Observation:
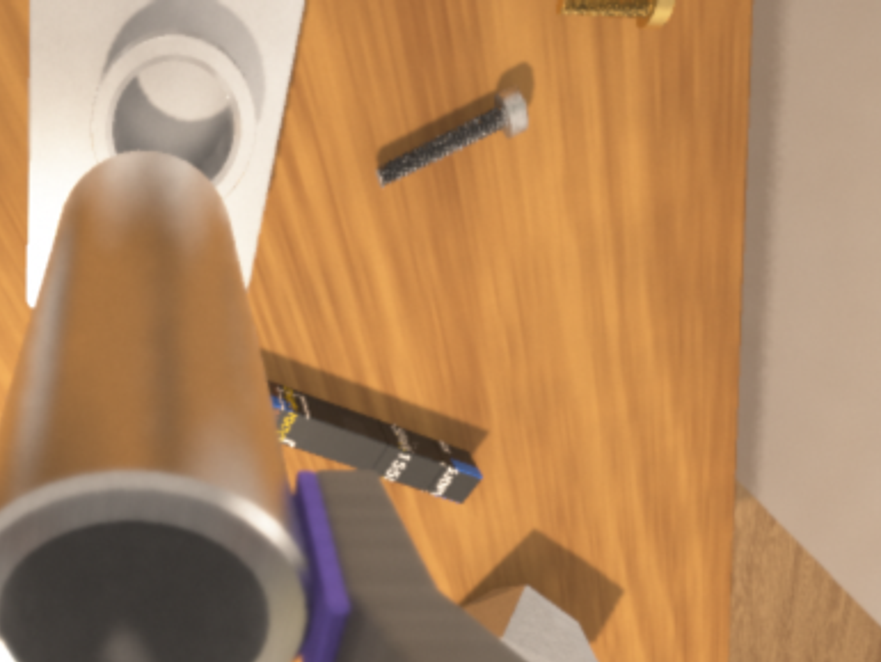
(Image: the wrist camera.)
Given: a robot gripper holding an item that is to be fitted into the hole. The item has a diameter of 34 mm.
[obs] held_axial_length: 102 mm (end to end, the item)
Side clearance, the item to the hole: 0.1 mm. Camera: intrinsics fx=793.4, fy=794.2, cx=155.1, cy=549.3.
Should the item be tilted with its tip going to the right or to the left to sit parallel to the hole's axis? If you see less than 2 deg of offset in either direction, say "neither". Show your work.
Tip at (144, 246)
50 mm back along its center line: (140, 368)
If it were straight, that would be at (140, 368)
The difference has a component of 0.0 px to the right
At about 6.95 px/mm, that's 0.0 / 6.95 = 0.0 mm
Its tail end leans asin(0.0 / 50) = 0° that way
So: neither
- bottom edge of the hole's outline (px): (172, 198)
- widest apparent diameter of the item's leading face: 180 px
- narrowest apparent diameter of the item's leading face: 176 px
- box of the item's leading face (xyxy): [56, 150, 232, 330]
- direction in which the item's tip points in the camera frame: [0.00, -0.64, 0.77]
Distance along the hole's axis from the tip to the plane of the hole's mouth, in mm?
Unclear when looking along the axis: about 78 to 104 mm. A side view would help.
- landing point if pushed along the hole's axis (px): (147, 135)
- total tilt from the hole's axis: 0 deg
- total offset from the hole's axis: 7.2 mm
